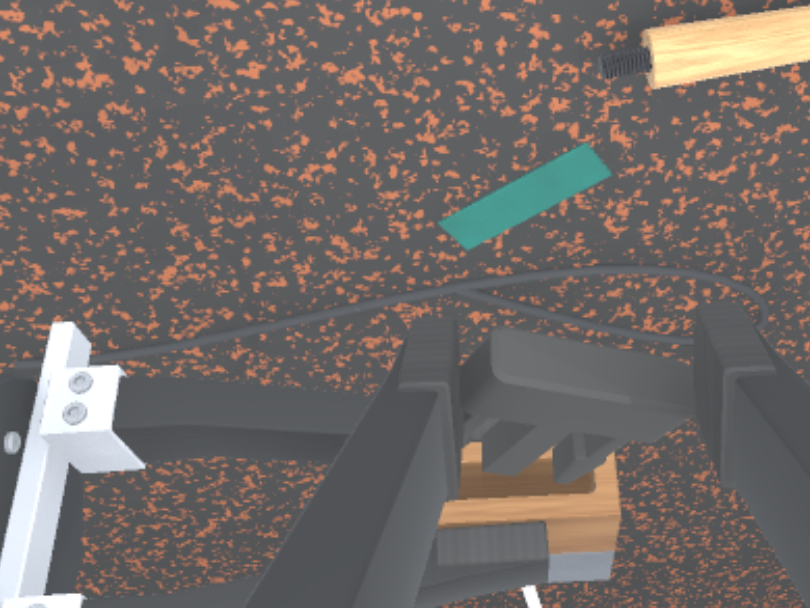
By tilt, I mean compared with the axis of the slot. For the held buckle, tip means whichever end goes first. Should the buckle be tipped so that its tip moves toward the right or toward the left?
Its tip should move toward the right.
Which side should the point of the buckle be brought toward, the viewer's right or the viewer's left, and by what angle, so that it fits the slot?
The viewer's right, 27°
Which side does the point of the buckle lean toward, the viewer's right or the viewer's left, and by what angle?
The viewer's left, 27°
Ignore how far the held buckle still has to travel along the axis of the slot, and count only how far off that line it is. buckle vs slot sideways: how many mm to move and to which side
2.1 mm, right
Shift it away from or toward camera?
Away
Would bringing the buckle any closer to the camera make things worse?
Yes
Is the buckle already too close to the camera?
Yes
